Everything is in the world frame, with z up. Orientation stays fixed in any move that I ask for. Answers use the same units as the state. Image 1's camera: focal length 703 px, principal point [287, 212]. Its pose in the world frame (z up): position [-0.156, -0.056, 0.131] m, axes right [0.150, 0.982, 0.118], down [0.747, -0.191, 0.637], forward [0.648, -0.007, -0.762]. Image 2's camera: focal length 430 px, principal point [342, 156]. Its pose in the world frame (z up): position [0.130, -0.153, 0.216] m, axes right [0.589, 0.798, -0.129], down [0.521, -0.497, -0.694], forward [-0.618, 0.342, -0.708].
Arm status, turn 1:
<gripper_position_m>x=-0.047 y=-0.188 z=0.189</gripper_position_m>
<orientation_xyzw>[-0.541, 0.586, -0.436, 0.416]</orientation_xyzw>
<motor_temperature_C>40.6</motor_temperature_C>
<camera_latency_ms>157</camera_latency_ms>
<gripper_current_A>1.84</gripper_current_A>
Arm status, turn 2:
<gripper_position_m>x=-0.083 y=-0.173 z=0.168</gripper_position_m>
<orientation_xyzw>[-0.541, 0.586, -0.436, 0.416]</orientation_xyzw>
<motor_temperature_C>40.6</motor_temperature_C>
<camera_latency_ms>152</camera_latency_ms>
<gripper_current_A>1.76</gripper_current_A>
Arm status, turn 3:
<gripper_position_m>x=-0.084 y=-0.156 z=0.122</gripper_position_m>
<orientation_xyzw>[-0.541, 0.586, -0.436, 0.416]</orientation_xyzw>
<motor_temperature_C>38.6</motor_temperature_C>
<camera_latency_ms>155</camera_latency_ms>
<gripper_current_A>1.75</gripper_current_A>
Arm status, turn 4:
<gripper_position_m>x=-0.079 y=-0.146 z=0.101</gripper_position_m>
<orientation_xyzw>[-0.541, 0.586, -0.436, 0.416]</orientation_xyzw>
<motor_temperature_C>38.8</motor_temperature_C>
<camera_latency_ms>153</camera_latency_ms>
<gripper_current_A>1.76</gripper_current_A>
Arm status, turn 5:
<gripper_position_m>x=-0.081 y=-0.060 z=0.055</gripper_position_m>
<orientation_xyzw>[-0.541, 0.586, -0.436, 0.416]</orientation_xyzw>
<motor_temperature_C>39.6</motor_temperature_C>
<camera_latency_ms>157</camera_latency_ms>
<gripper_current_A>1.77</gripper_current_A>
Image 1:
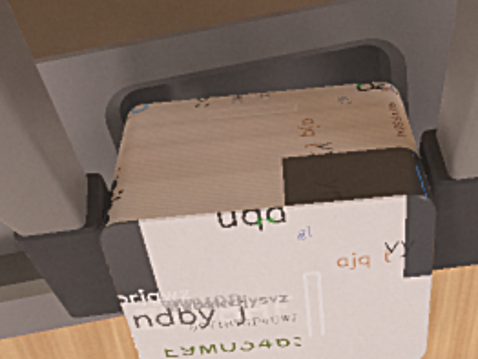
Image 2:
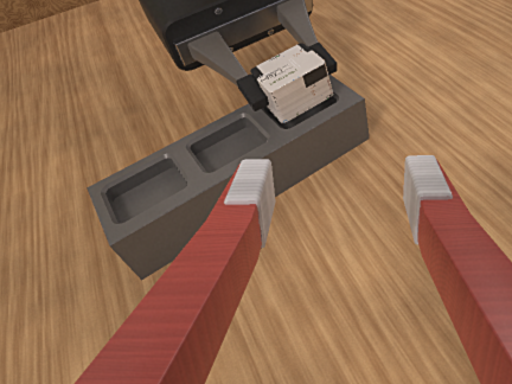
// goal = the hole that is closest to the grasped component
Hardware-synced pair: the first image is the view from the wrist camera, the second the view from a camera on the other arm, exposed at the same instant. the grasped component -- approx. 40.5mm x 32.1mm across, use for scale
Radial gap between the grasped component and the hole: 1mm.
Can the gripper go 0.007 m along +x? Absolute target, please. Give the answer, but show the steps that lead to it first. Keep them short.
Now at x=-0.081 y=-0.060 z=0.055
Move by x=0.007 y=0.000 z=0.000
x: -0.081 + 0.007 = -0.074
y: -0.060 + 0.000 = -0.060
z: 0.055 + 0.000 = 0.055
=> x=-0.074 y=-0.060 z=0.055
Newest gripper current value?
1.77 A
